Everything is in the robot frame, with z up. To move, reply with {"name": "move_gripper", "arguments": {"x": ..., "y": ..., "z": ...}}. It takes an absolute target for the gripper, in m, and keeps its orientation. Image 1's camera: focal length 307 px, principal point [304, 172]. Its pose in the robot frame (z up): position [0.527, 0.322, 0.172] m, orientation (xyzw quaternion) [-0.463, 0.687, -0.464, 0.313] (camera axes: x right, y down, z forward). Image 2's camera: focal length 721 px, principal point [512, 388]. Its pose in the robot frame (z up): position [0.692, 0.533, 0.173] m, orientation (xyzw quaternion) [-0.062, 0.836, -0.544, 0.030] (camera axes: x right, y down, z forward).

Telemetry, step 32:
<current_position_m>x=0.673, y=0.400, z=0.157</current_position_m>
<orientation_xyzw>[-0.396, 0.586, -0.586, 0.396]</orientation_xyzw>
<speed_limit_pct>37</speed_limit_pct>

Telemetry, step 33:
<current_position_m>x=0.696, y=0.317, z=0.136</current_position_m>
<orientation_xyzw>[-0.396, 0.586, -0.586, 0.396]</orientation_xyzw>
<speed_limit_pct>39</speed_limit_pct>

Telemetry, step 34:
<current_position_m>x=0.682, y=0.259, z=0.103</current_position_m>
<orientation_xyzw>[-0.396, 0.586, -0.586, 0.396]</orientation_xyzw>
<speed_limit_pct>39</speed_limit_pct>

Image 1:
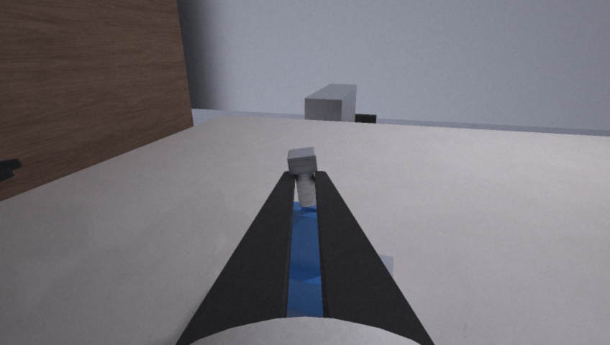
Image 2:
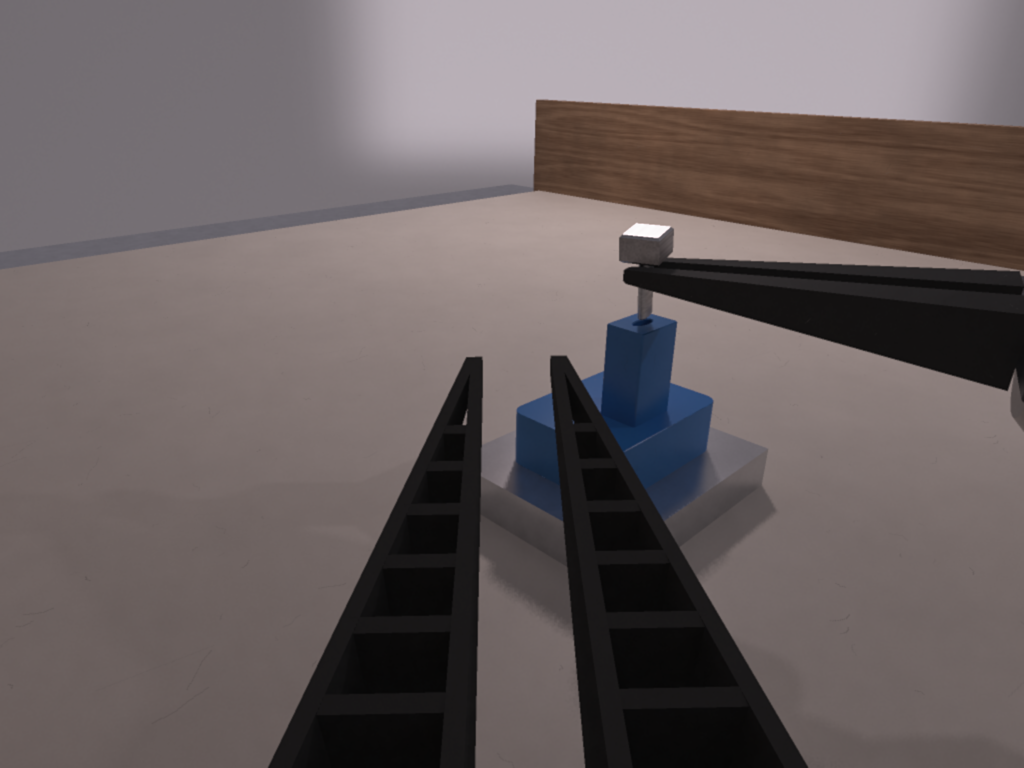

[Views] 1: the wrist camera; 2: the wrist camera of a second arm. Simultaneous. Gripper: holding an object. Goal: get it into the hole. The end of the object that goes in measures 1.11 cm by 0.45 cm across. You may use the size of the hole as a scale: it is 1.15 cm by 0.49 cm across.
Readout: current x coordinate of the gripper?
0.682 m

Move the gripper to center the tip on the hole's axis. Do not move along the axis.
{"name": "move_gripper", "arguments": {"x": 0.683, "y": 0.259, "z": 0.103}}

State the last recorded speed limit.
39%
